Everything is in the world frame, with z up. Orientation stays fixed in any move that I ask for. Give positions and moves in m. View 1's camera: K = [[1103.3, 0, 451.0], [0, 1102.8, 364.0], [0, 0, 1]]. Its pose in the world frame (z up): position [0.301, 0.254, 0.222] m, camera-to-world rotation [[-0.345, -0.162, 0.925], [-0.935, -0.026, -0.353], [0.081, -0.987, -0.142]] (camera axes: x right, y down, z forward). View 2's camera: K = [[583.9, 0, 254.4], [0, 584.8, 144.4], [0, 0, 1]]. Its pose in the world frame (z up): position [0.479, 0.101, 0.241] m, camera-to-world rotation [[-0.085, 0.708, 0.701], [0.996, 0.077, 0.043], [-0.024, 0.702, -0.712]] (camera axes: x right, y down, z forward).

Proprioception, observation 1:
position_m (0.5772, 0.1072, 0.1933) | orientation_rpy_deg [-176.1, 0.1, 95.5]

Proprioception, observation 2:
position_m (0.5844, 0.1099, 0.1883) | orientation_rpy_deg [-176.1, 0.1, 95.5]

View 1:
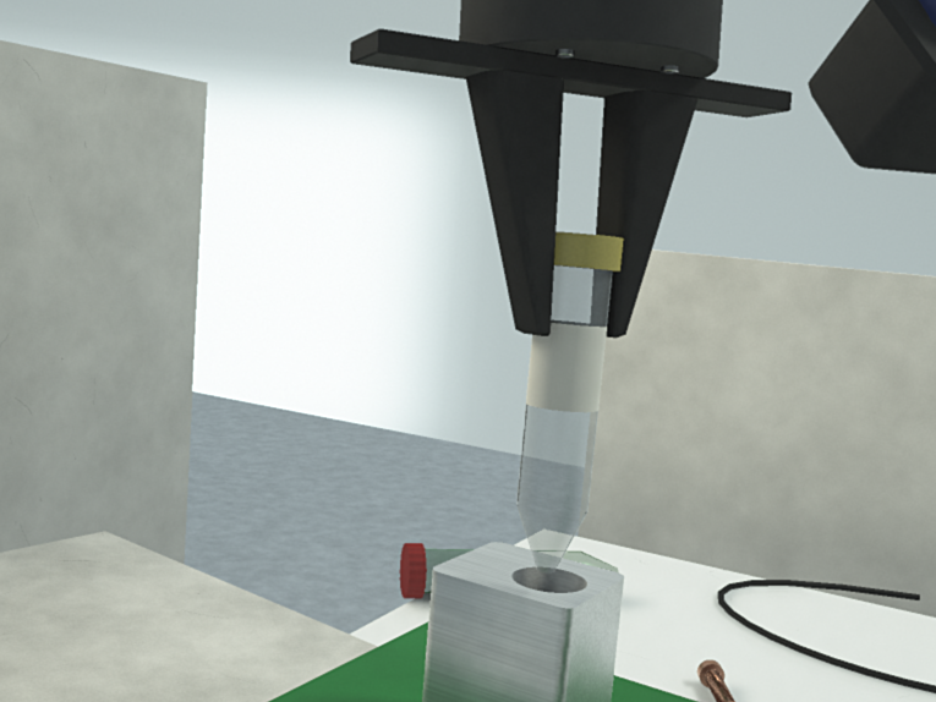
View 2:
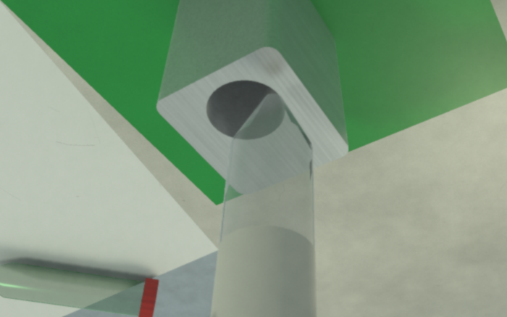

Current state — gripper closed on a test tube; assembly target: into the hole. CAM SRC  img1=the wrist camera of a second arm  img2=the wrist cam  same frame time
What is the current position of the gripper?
(0.5844, 0.1099, 0.1883)
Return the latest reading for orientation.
[-176.1, 0.1, 95.5]
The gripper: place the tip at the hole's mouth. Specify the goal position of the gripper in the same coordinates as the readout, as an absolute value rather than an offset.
(0.5953, 0.1028, 0.1812)
